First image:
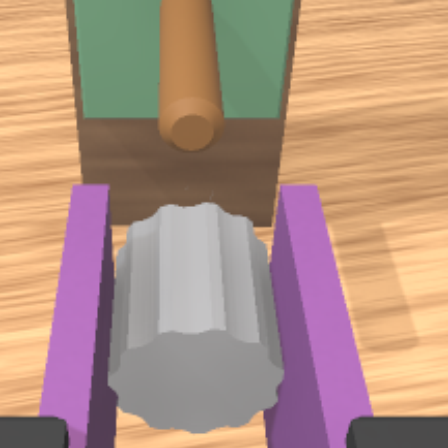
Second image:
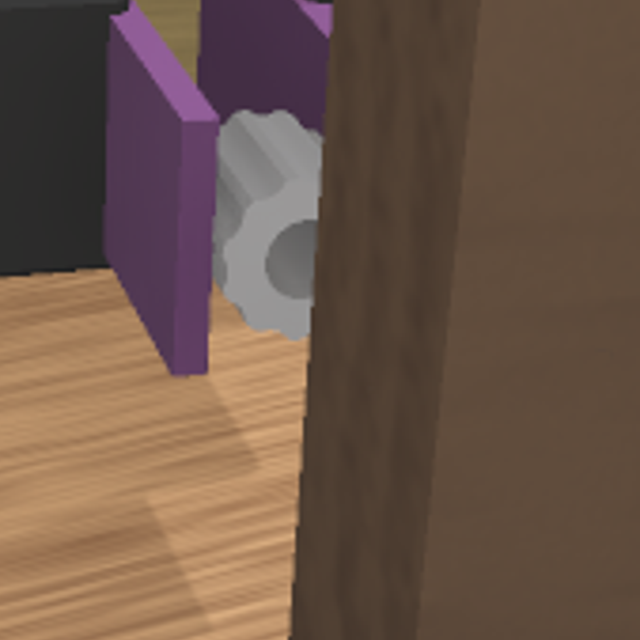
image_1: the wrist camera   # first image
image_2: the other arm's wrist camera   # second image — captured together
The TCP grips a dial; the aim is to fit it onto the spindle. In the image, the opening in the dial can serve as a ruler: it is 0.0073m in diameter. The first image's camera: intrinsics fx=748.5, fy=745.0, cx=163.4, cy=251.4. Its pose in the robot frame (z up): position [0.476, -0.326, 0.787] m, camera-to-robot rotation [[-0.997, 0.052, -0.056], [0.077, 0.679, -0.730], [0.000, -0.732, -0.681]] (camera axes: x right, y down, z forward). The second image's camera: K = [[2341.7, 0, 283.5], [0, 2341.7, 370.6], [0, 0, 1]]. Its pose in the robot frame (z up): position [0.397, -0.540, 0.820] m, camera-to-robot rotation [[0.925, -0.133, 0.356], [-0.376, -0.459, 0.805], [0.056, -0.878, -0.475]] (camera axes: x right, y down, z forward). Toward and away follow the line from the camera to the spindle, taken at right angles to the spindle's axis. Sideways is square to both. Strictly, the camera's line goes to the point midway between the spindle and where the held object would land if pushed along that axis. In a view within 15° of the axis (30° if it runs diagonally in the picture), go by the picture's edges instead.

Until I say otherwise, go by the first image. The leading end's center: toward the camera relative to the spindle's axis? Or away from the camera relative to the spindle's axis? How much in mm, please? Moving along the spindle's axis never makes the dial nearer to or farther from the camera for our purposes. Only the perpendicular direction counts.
away, 7 mm
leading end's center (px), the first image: (191, 259)
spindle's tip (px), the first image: (192, 132)
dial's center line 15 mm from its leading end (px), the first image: (196, 382)
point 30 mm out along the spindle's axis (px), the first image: (202, 357)
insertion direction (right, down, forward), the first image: [0.00, -0.68, 0.73]
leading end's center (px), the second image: (307, 259)
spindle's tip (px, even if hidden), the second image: (358, 242)
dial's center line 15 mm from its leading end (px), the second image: (254, 189)
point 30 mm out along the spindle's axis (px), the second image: (246, 98)
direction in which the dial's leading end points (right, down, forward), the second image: [0.30, 0.46, -0.84]
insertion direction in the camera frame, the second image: [0.30, 0.47, -0.83]
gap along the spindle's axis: 12 mm
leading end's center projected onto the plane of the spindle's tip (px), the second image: (353, 323)
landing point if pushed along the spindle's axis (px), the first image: (189, 186)
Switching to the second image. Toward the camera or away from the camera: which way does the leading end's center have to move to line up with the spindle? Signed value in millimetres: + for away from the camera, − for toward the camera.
-6
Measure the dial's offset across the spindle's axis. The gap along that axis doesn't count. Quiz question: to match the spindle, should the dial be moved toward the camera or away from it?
Toward it
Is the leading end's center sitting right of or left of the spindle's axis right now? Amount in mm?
left, 4 mm
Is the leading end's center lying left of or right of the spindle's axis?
left
